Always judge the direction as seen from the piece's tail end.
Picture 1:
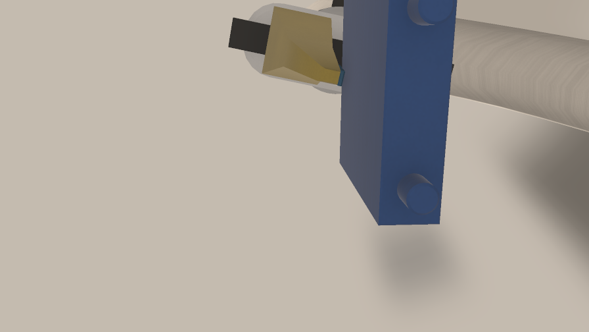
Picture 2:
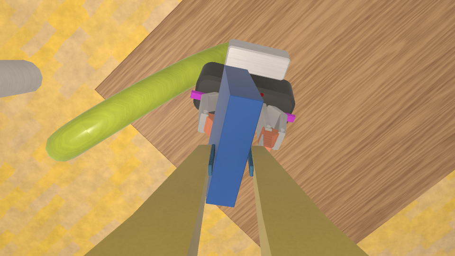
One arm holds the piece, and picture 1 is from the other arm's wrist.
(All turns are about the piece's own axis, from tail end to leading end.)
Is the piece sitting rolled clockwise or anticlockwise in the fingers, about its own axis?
clockwise
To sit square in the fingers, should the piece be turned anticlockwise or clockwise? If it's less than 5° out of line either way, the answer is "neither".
anticlockwise
